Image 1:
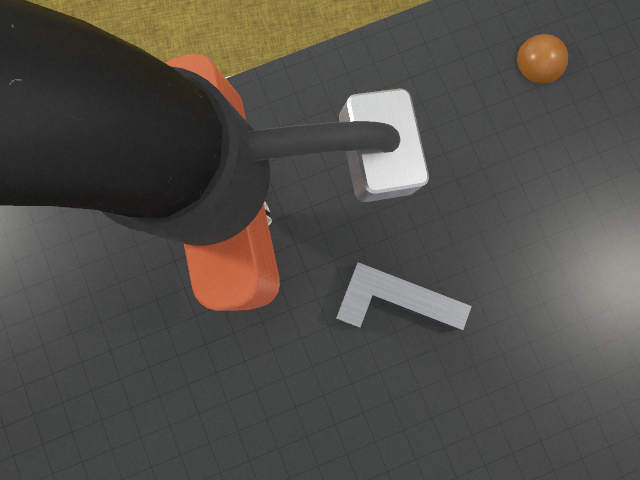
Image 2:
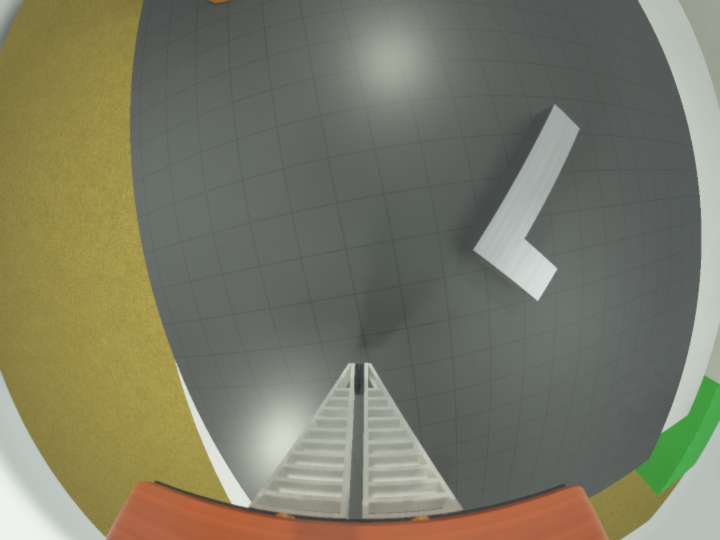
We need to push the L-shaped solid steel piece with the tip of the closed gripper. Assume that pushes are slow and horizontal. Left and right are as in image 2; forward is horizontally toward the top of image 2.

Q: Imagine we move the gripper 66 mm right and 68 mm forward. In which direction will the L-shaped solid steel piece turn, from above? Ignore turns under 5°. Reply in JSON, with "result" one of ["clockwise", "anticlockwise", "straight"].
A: {"result": "straight"}

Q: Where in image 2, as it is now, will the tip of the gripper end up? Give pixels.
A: [502, 230]
